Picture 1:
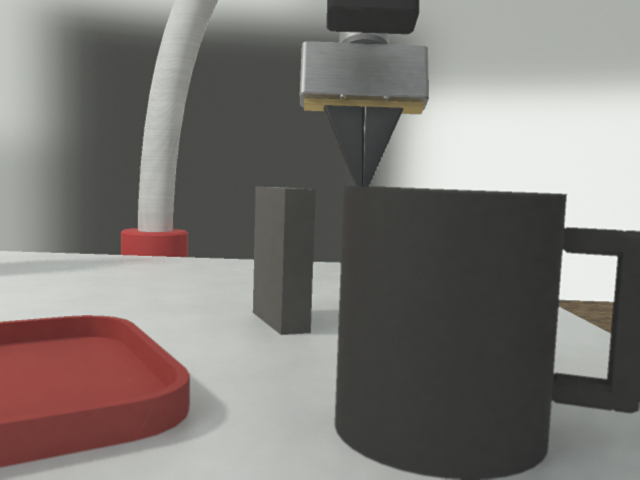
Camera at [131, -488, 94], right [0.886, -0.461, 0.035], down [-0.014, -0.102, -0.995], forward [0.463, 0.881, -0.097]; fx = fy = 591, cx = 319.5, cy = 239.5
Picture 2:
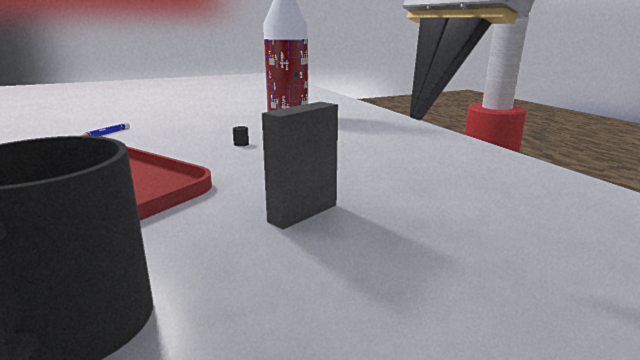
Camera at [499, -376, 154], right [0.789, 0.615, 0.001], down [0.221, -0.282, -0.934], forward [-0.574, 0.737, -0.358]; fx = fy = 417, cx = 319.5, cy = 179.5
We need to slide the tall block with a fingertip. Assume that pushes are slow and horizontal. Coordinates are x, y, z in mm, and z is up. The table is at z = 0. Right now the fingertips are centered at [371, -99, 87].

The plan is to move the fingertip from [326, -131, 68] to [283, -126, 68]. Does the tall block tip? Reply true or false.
true
